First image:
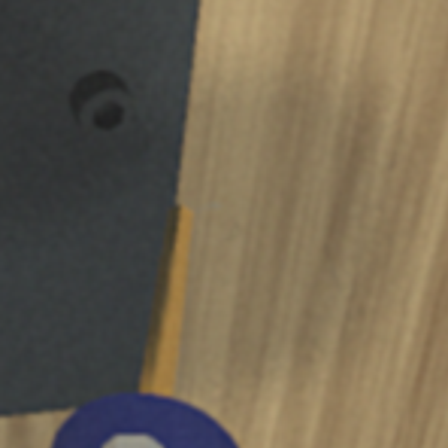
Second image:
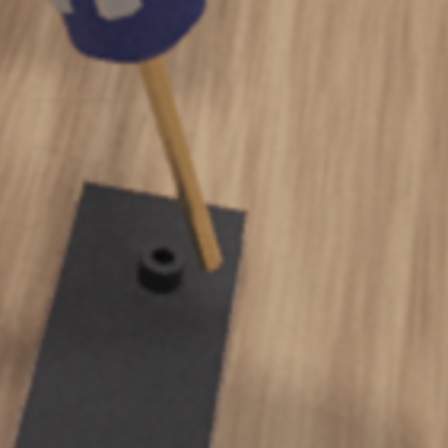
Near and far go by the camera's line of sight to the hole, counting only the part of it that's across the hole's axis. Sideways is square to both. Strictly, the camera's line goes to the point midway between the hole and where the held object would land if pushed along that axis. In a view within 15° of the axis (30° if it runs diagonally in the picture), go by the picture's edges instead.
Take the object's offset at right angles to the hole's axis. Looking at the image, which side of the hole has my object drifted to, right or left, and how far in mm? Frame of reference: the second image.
Right, 7.0 mm
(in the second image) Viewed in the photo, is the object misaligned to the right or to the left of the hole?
Right
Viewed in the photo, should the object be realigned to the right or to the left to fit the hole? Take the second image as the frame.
Left
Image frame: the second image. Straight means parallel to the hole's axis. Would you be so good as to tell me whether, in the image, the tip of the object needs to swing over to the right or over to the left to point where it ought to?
It needs to swing 22° over to the left.
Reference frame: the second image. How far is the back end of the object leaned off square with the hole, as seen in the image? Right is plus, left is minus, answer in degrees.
-22°
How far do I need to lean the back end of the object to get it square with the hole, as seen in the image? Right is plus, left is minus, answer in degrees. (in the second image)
22°
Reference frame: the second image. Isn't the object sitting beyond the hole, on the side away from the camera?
No
